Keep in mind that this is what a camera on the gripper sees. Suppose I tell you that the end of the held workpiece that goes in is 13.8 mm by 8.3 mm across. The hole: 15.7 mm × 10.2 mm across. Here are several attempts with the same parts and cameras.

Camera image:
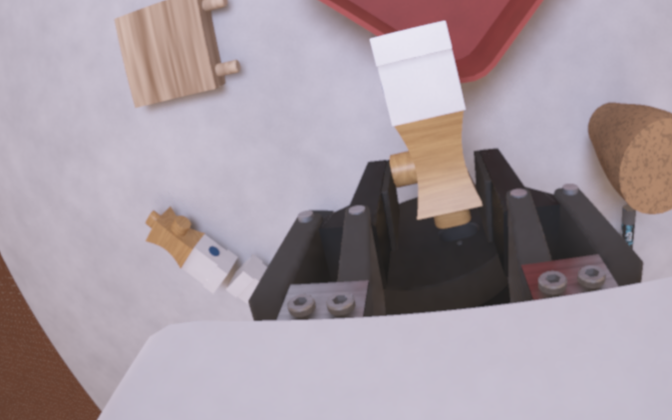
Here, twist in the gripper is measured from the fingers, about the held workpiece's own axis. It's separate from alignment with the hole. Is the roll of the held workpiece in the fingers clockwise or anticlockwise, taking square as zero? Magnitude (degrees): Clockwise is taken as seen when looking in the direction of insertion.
Clockwise, 1°
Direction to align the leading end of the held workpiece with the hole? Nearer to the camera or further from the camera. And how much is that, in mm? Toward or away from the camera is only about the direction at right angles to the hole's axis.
Further, 3.1 mm
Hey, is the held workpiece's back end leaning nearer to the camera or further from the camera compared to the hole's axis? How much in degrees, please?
Further, 9°
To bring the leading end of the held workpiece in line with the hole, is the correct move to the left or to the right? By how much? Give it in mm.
Right, 0.8 mm
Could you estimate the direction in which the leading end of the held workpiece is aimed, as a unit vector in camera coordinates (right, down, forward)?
[0.23, 0.94, 0.24]

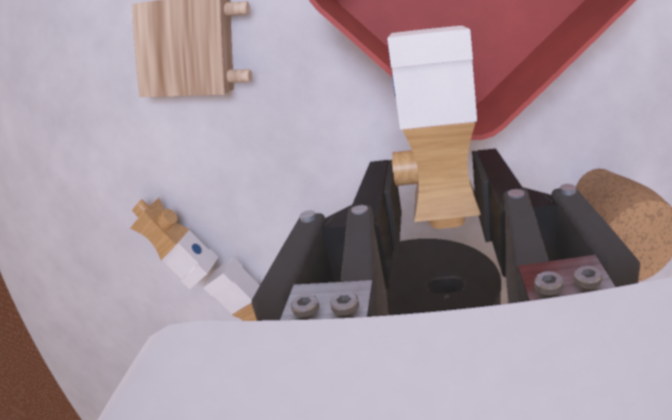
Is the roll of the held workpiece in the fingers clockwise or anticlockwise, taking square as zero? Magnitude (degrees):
0°
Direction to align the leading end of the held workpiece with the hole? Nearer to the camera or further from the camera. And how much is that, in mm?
Further, 0.7 mm
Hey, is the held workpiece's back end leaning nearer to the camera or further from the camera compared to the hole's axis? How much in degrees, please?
0°
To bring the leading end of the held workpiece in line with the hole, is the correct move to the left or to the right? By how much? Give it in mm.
Left, 1.8 mm
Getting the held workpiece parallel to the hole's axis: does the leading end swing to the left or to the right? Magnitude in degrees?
Left, 2°
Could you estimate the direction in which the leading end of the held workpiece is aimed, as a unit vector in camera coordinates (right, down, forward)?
[0.12, 0.91, 0.39]

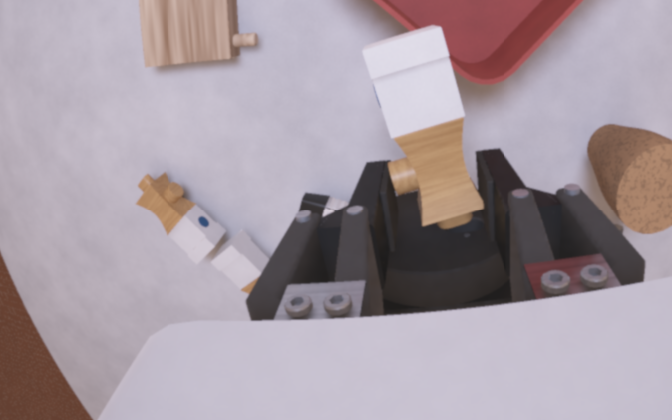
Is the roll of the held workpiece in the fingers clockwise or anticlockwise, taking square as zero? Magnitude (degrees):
Anticlockwise, 4°
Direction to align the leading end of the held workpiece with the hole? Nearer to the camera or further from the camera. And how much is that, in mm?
Further, 6.1 mm
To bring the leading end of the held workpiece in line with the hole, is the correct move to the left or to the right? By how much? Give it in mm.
Right, 3.5 mm
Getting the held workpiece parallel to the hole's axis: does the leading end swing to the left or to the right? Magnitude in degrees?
Left, 10°
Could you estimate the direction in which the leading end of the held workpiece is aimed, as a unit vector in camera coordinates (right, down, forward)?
[0.29, 0.88, 0.37]

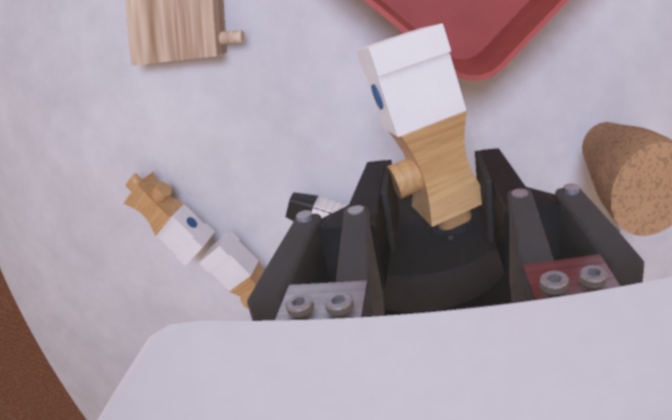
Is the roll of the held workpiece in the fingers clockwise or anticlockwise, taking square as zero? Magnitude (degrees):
Anticlockwise, 19°
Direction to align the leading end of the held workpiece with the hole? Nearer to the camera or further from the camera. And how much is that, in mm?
Further, 0.3 mm
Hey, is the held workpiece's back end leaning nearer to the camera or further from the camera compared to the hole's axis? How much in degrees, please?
Further, 1°
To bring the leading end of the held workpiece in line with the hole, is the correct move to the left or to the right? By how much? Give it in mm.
Left, 2.5 mm
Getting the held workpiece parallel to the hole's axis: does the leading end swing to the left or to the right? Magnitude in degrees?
Left, 11°
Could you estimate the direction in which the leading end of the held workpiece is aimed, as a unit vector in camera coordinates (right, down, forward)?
[0.30, 0.89, 0.35]

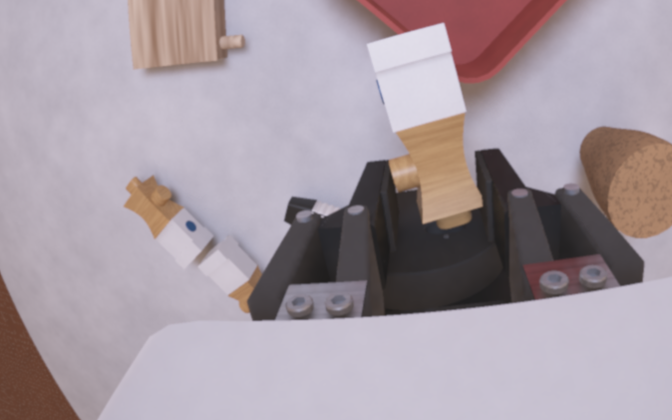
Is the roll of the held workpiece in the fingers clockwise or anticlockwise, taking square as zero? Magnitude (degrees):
Anticlockwise, 6°
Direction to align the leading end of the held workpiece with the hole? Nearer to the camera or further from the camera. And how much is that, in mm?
Further, 1.7 mm
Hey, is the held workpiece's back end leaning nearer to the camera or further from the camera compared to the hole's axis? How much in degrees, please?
Further, 2°
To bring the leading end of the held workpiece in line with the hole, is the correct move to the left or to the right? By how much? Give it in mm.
Left, 3.9 mm
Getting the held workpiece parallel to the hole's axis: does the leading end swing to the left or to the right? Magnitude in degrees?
Left, 9°
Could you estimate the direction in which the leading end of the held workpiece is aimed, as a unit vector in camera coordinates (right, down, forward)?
[0.27, 0.91, 0.31]
